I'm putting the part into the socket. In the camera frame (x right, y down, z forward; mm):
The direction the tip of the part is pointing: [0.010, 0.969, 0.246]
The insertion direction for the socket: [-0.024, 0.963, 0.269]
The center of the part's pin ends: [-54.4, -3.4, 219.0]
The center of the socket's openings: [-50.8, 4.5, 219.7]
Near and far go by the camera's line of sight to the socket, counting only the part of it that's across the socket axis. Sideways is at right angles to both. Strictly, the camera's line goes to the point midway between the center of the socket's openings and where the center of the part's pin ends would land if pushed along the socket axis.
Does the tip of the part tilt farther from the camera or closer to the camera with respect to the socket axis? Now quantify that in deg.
1.8° closer
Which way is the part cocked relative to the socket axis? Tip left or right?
right
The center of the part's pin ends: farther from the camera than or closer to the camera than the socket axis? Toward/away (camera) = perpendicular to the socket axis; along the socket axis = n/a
farther
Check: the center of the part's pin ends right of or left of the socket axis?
left
